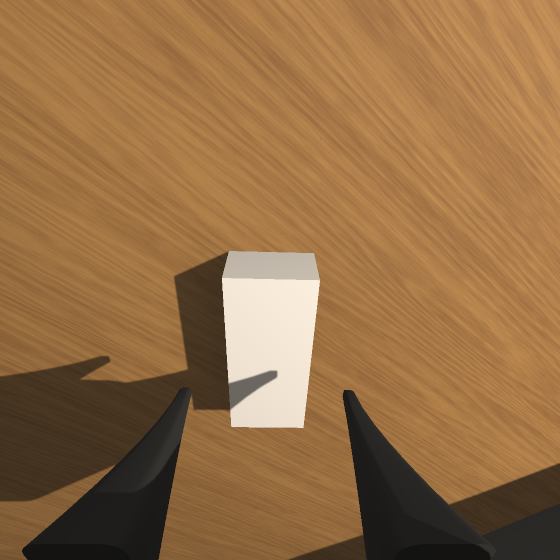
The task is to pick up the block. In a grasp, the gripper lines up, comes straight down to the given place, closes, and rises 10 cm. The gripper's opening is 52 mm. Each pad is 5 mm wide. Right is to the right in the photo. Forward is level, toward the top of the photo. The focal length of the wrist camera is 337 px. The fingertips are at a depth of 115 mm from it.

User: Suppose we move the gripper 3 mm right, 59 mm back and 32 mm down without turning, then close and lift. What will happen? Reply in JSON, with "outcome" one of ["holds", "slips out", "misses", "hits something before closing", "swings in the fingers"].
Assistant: {"outcome": "misses"}

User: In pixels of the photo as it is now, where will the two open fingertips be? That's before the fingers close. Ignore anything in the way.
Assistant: (226, 420) and (327, 421)

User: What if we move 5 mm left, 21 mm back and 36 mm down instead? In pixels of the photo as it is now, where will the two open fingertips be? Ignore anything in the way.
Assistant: (203, 359) and (315, 361)

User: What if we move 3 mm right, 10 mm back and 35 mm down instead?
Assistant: (217, 344) and (333, 346)

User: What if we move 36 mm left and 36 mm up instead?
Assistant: (14, 507) and (225, 508)

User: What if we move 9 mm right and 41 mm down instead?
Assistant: (231, 316) and (347, 319)

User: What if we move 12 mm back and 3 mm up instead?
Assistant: (193, 420) and (341, 422)

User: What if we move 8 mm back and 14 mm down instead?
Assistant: (201, 376) and (334, 378)

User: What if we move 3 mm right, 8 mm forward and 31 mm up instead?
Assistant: (171, 468) and (377, 469)

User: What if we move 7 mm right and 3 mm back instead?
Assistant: (210, 396) and (360, 398)
